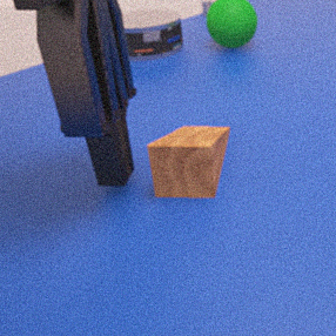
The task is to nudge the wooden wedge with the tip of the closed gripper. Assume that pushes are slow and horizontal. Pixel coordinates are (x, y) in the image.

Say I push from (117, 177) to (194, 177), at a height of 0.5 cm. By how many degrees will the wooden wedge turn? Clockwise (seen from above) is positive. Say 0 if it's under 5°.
-25
